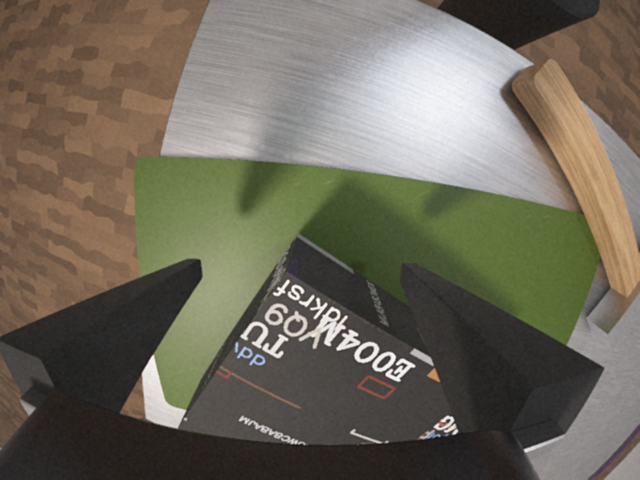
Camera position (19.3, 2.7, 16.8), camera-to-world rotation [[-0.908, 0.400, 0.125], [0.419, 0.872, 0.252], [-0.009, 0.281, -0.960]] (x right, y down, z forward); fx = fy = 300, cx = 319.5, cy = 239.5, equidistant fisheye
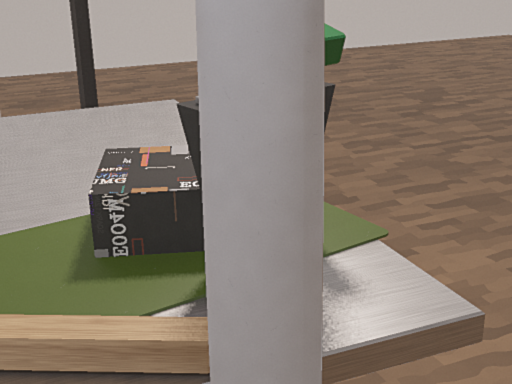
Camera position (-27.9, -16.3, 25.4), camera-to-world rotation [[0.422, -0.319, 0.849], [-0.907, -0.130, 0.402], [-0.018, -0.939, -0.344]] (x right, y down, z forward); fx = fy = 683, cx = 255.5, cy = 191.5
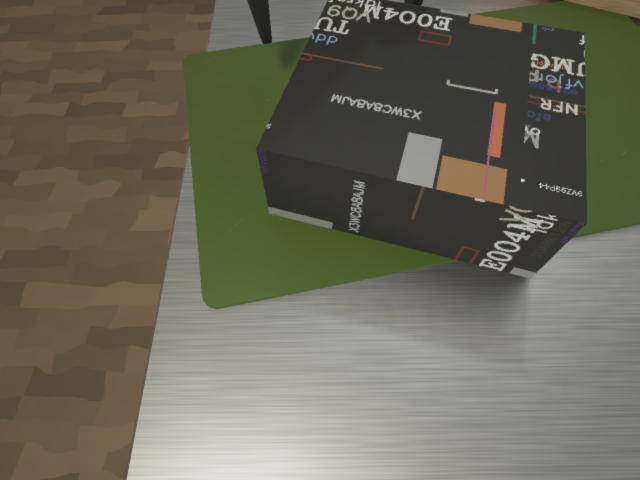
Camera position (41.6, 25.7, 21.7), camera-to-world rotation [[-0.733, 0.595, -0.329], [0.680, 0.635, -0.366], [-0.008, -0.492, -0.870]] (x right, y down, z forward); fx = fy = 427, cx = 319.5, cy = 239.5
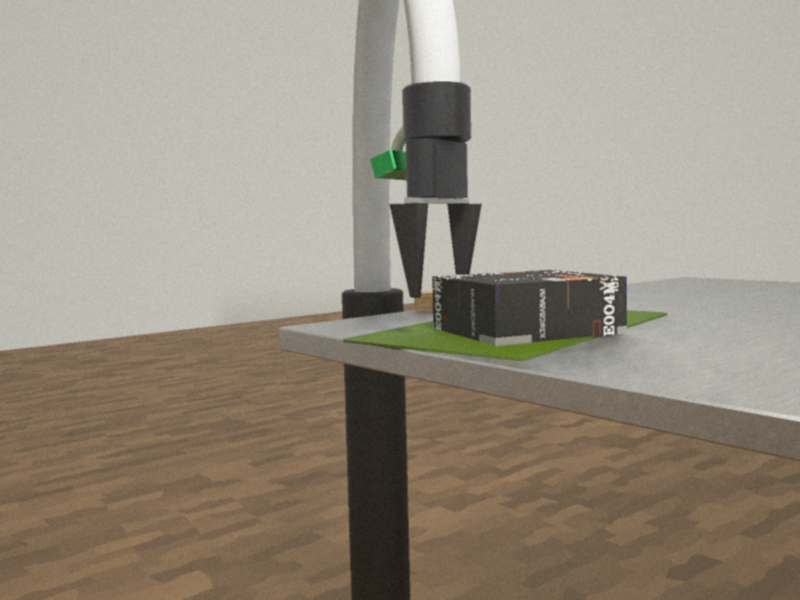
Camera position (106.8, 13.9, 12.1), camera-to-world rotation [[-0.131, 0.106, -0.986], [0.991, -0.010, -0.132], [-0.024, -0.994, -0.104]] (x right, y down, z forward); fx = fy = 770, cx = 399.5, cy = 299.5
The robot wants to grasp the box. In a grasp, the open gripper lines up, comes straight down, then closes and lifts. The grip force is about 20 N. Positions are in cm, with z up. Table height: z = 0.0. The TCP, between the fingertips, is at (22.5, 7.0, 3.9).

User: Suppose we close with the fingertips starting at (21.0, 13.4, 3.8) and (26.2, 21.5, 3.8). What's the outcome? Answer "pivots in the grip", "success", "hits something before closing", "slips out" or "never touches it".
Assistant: hits something before closing
